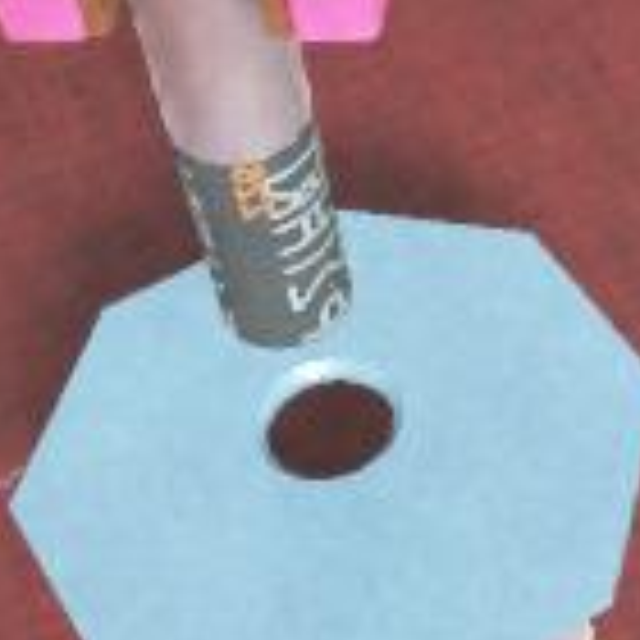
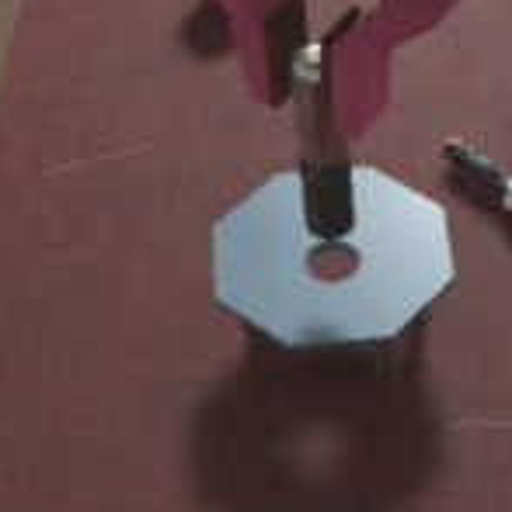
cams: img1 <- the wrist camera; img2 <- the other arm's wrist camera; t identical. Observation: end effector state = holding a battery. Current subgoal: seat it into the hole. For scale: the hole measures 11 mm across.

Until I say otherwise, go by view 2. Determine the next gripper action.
Shift the battery 0.21 cm to the far side. Then push it straight in.
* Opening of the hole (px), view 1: [328, 418]
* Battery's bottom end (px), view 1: [287, 300]
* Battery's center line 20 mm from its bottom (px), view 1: [243, 130]
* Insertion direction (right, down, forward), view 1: [0.00, 0.69, 0.73]
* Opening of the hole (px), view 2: [332, 261]
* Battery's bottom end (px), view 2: [330, 223]
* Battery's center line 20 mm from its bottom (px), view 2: [324, 154]
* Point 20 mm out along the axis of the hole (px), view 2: [326, 196]
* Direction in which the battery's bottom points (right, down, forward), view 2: [-0.03, 0.63, 0.78]
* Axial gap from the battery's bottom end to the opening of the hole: 1.41 cm
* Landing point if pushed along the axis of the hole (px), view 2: [334, 268]
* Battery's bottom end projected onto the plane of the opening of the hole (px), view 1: [314, 403]
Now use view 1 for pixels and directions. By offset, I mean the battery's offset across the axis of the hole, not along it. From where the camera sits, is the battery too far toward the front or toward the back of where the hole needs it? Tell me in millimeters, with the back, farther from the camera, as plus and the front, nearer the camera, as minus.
+1.9 mm
